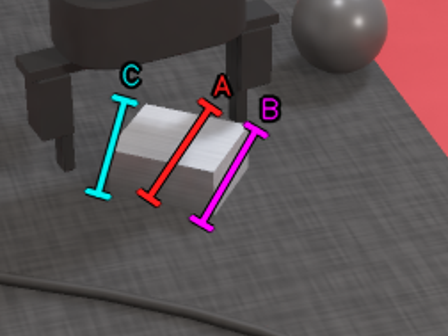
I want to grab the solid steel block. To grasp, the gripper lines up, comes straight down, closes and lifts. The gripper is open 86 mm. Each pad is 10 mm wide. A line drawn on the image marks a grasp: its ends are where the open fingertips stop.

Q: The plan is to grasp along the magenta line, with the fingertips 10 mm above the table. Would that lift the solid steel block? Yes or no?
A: Yes
